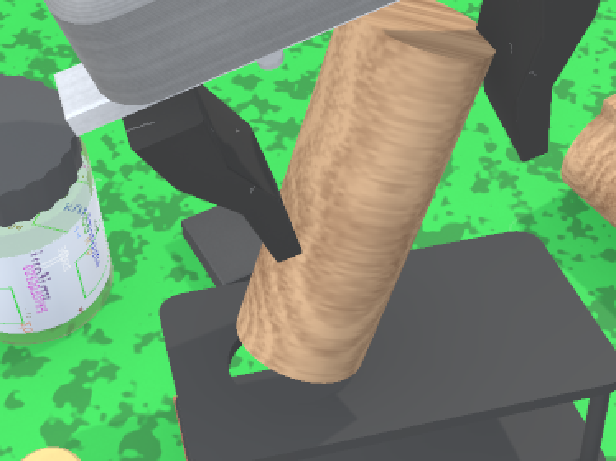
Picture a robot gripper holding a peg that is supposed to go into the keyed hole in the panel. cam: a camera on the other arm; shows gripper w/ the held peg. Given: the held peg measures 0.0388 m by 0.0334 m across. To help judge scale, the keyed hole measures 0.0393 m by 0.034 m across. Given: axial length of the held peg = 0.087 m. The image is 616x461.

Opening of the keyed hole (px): (293, 357)
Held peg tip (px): (300, 339)
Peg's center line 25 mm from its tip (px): (330, 259)
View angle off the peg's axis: 55.1°
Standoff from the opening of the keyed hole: 7.3 mm
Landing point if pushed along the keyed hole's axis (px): (301, 360)
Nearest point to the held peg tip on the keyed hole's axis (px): (291, 336)
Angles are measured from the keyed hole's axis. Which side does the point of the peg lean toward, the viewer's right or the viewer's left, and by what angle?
The viewer's left, 20.3°
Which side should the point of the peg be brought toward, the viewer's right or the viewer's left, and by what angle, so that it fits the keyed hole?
The viewer's right, 20.3°
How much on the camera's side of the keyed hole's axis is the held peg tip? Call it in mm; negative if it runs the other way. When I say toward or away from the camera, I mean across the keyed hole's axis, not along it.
+1.2
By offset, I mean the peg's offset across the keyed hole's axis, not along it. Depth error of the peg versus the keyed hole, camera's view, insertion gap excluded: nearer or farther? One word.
nearer
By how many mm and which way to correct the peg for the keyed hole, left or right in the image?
2.2 mm left
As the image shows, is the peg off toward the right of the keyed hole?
Yes
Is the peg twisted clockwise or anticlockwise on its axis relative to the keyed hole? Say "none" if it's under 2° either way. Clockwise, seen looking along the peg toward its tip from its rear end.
none
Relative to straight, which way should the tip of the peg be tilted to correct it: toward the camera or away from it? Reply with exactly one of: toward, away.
away
